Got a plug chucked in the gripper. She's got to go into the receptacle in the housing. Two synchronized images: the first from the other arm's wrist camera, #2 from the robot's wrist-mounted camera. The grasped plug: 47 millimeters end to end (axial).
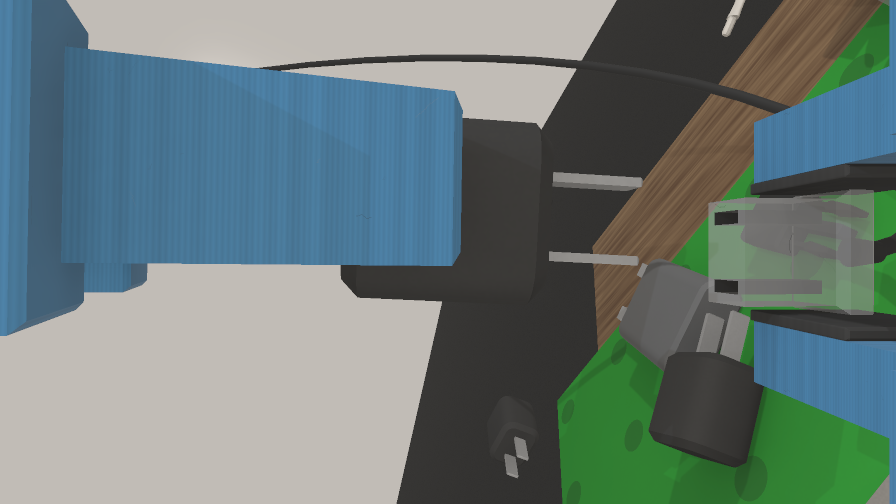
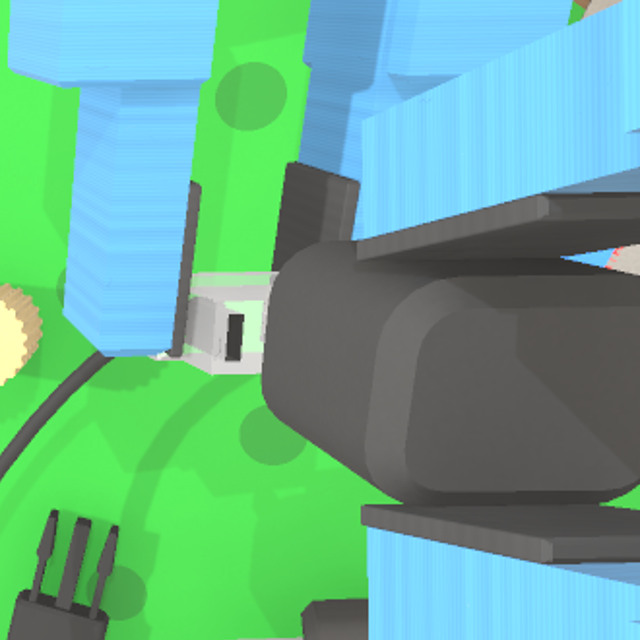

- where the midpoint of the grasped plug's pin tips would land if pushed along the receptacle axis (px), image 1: (753, 223)
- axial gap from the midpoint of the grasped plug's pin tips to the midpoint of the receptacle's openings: 21 mm
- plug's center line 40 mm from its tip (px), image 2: (494, 381)
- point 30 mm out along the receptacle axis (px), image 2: (384, 377)
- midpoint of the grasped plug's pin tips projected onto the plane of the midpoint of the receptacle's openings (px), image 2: (248, 286)
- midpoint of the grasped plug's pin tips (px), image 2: (318, 306)
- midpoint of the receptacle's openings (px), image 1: (725, 252)
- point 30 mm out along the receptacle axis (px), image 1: (568, 252)
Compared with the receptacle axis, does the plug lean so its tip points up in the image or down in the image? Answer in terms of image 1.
down
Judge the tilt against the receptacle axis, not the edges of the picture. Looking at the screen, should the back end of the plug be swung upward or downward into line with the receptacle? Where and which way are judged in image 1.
downward
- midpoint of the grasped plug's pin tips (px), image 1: (633, 222)
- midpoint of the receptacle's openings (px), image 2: (276, 337)
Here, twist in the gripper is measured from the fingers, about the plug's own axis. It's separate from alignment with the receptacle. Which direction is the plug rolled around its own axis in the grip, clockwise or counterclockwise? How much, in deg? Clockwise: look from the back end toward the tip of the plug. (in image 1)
clockwise, 1°
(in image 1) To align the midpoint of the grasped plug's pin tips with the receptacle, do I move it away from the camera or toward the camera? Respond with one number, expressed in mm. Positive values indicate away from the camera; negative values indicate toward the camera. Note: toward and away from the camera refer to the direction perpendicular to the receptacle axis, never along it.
8
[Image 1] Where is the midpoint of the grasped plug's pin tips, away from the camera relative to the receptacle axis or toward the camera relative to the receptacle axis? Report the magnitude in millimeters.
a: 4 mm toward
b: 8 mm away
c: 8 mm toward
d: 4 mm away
c
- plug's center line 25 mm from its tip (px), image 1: (485, 214)
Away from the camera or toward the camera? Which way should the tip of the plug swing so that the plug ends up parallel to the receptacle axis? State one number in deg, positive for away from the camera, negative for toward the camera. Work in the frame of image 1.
2
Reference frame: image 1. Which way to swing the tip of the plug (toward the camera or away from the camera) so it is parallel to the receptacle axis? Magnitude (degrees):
away, 2°
